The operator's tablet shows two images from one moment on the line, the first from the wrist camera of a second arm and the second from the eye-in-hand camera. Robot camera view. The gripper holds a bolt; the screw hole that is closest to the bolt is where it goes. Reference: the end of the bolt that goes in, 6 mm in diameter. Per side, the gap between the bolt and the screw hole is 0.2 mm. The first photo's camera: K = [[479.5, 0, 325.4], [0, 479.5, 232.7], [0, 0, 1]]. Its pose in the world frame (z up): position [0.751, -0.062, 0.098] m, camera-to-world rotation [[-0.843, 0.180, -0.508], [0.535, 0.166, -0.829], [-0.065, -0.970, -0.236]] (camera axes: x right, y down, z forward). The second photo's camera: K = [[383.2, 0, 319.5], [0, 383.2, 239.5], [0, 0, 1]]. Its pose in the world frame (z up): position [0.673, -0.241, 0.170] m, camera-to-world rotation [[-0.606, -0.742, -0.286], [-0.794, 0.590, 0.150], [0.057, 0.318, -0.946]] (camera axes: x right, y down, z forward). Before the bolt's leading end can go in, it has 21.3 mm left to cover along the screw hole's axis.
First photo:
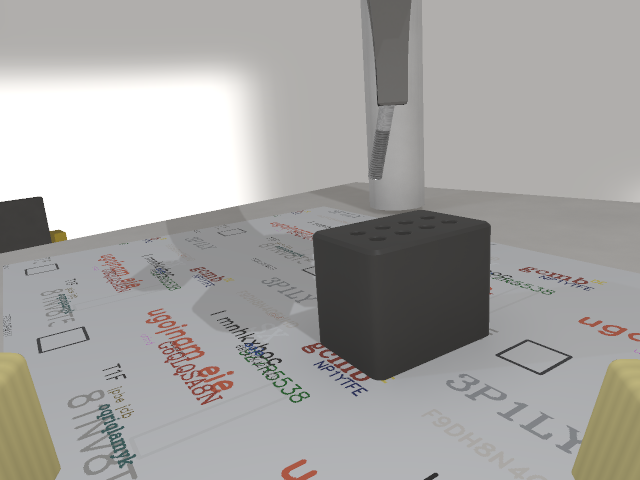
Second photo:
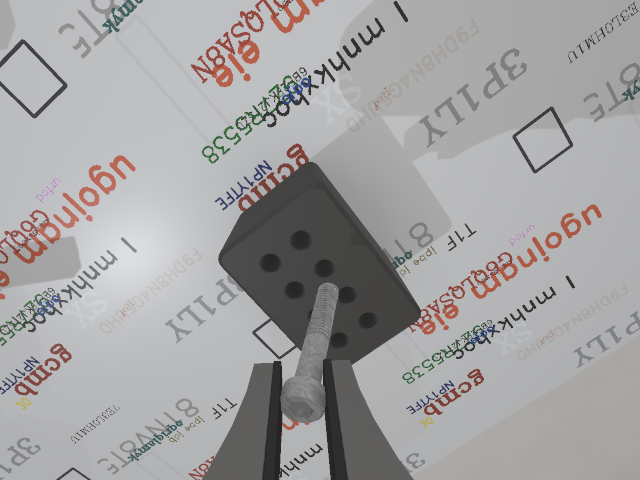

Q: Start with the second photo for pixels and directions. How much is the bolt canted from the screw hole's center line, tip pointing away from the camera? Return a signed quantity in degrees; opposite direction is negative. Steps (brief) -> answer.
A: Tip at (328, 290)
30 mm back along its center line: (308, 374)
If it were straight, that would be at (340, 354)
The difference has a component of 18.4 px away from the camera
At about 3.96 px/mm, that's 18.4 / 3.96 = 4.6 mm
Its tail end leans asin(4.6 / 30) = 9° that way, so its tip points toward the camera
Answer: -9
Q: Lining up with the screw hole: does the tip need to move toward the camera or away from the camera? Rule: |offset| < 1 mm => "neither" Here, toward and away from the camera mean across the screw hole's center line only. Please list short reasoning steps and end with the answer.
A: The second photo: tip at (328, 290), screw hole at (324, 269)
The first photo: tip at (374, 177), screw hole at (382, 227)
Let g be the gap along the axis, d the offset away from the second photo's camera, and s the offset to the right in the second photo
s ≈ 0.1 mm
In the second photo it looks 6.2 mm out along the axis: 0.4 g + 0.92 d = 6.2
In the first photo it looks 20.7 mm out along the axis: 0.97 g + 0.04 d + 0.23 s = 20.7
Solving: g = 21.4 mm, d = -2.6 mm
Answer: away
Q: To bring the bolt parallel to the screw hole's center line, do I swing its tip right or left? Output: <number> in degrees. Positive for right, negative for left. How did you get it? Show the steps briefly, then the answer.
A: Tip at (328, 290)
30 mm back along its center line: (308, 374)
If it were straight, that would be at (340, 354)
The difference has a component of 34.8 px left
At about 4.7 px/mm, that's 34.8 / 4.7 = 7.4 mm
Its tail end leans asin(7.4 / 30) = 14° that way, so its tip points right
Answer: -14
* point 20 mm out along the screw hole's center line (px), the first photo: (380, 180)
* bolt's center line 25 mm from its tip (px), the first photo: (385, 117)
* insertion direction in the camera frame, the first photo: [0.06, 0.97, 0.24]
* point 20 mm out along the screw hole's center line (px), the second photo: (329, 296)
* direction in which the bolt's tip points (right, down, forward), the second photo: [0.16, -0.49, 0.86]
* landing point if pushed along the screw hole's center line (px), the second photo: (323, 262)
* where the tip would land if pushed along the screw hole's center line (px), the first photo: (376, 227)
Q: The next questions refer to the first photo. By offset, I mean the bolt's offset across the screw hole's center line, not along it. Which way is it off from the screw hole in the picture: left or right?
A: Left
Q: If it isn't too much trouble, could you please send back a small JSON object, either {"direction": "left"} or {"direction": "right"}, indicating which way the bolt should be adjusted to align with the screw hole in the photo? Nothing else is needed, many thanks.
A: {"direction": "right"}
